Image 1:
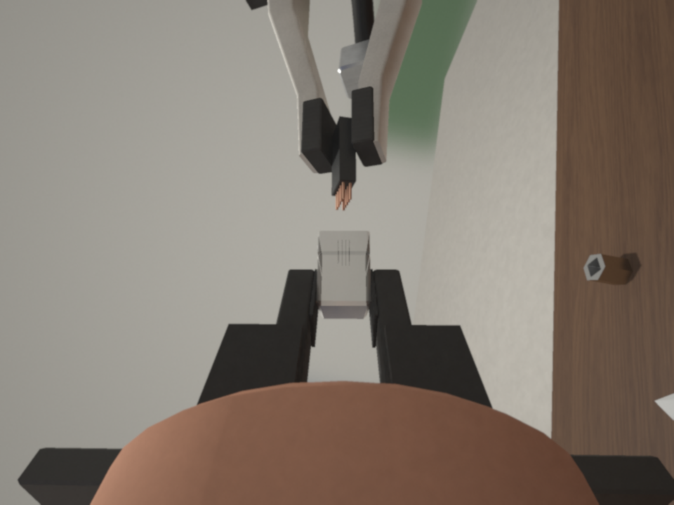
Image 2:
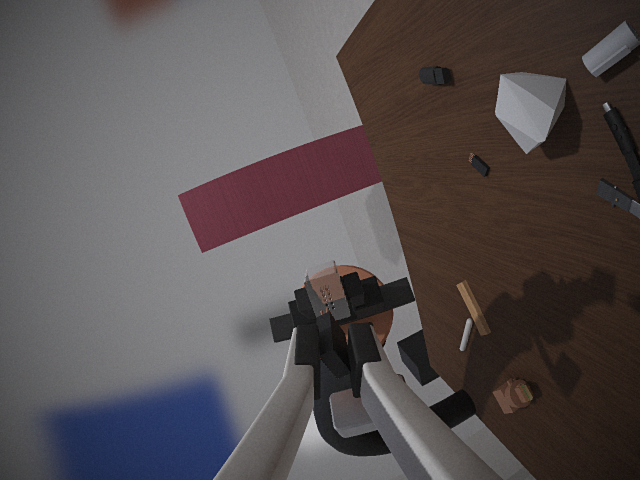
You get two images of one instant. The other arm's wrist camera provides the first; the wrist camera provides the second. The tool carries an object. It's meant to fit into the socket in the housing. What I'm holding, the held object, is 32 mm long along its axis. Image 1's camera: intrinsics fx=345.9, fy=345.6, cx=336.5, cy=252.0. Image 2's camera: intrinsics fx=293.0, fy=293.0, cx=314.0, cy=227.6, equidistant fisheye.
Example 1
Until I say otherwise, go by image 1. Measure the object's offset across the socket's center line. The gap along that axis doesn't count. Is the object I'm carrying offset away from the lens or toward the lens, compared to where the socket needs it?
It's offset toward the lens.
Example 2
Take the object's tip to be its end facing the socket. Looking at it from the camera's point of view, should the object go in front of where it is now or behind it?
behind
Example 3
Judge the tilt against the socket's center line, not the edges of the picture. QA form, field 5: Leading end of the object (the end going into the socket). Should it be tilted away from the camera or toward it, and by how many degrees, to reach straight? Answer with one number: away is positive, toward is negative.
-6°
